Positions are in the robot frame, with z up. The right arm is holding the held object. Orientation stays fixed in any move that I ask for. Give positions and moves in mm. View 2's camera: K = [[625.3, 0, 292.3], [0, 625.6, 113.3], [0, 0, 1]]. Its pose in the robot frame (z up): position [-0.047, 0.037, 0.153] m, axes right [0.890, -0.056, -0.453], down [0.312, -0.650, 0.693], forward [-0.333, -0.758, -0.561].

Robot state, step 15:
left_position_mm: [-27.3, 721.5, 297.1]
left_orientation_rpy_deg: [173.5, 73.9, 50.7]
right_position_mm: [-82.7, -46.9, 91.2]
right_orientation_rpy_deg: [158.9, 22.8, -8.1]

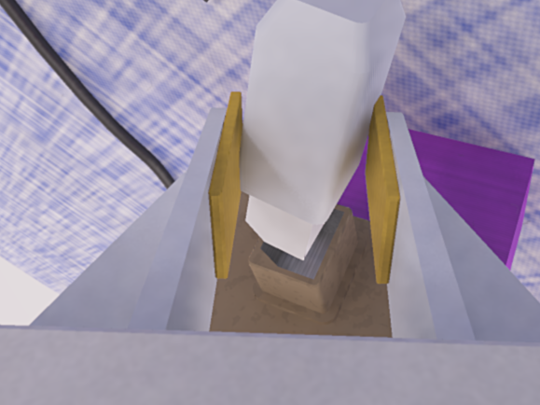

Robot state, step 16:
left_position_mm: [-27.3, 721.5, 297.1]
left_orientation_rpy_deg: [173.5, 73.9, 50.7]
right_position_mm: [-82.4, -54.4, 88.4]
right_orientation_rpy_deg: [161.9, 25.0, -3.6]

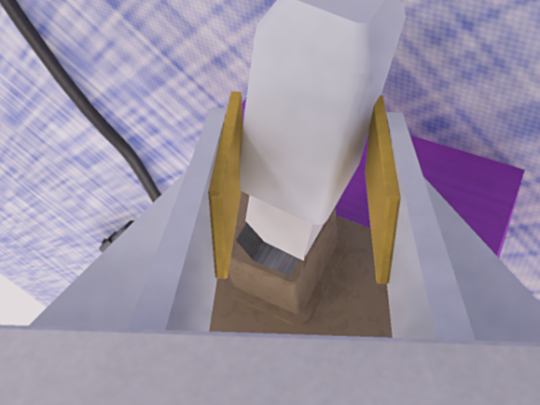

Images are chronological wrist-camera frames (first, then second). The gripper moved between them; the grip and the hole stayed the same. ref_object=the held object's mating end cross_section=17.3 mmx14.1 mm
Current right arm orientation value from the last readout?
[161.9, 25.0, -3.6]
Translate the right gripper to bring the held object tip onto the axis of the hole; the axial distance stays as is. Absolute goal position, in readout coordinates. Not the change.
[-85.3, -54.6, 89.0]
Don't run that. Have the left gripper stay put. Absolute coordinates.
[-27.3, 721.5, 297.1]
